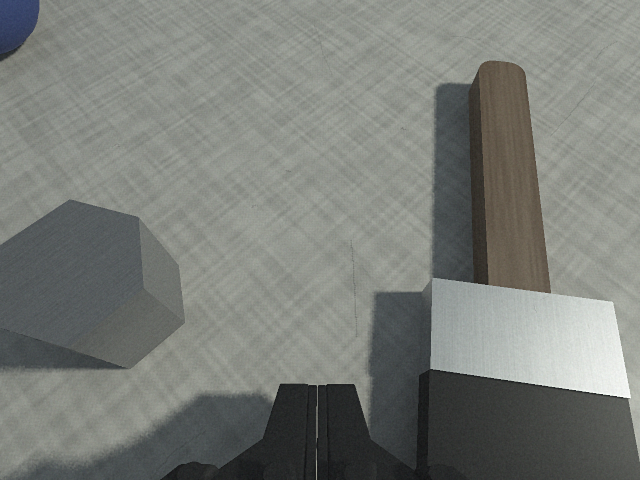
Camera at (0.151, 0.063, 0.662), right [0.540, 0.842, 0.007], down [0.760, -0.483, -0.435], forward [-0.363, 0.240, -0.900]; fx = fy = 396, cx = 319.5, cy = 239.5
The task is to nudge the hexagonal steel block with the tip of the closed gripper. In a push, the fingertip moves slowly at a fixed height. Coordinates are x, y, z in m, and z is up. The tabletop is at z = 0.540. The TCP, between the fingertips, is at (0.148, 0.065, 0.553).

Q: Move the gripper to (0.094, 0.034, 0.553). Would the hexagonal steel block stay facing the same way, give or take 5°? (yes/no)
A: yes

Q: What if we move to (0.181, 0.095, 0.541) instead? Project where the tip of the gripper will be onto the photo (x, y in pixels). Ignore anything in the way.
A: (480, 462)

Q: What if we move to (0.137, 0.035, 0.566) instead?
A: (174, 446)

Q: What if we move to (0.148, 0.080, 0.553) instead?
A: (368, 379)

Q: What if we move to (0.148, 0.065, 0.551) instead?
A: (317, 415)

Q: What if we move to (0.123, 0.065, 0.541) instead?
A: (272, 340)
